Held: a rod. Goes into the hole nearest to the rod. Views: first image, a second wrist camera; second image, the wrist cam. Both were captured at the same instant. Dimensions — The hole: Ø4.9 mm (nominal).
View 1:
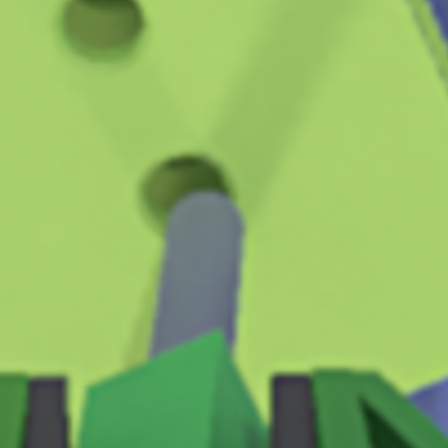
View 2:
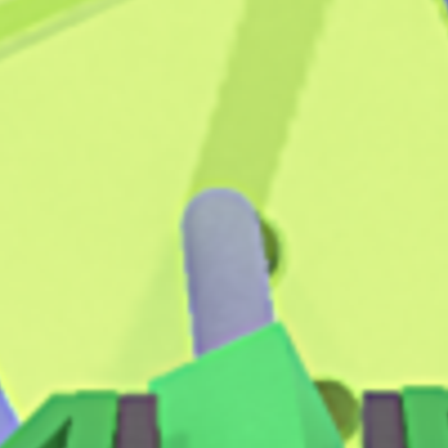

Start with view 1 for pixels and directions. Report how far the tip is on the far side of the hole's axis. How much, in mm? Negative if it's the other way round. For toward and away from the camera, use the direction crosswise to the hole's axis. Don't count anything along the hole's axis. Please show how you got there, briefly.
View 1: tip at (206, 229), hole at (186, 197)
View 2: tip at (219, 225), hole at (239, 255)
Let g be the gap along the axis, d the offset away from view 1's camera, and s the offset to the right in view 1
s ≈ 1.3 mm
In view 1 it looks 1.8 mm out along the axis: 0.31 g + 0.95 d - 0.01 s = 1.8
In view 2 it looks -1.8 mm out along the axis: 0.32 g - 0.94 d - 0.1 s = -1.8
Solving: g = 0.2 mm, d = 1.8 mm
Answer: 1.8

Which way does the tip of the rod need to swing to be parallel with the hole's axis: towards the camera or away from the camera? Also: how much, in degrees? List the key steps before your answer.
Tip at (206, 229)
30 mm back along its center line: (184, 415)
If it were straight, that would be at (199, 415)
The difference has a component of 0.7 px away from the camera
At about 18.25 px/mm, that's 0.7 / 18.25 = 0.0 mm
Its rear end leans asin(0.0 / 30) = 0° that way
Answer: 0°
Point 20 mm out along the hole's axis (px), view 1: (180, 312)
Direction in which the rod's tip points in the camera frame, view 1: [0.09, -0.38, 0.92]
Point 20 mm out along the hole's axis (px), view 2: (248, 373)
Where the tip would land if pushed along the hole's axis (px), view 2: (219, 224)
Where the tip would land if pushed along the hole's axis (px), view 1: (206, 228)
